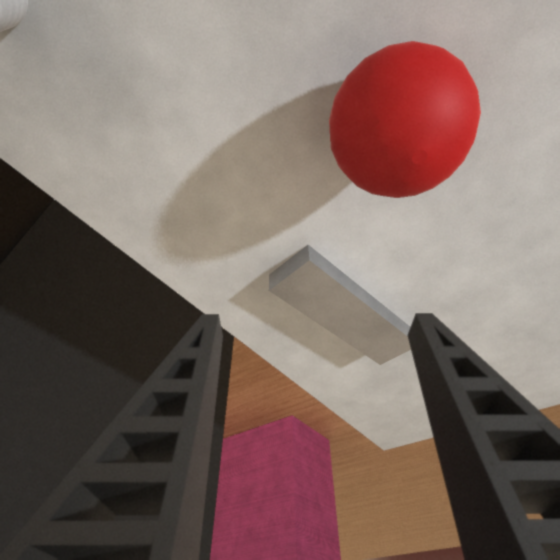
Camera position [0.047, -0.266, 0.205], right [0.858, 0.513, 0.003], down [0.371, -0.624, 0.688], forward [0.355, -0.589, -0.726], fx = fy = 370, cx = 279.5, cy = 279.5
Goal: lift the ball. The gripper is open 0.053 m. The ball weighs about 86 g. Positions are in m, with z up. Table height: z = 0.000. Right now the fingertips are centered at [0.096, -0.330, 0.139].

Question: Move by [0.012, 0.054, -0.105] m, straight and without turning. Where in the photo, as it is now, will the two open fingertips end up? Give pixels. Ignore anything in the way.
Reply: [332, 62] and [461, 61]

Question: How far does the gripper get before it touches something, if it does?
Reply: About 0.088 m

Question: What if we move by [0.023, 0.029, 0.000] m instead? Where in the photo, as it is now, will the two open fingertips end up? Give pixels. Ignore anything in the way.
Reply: [351, 293] and [558, 292]
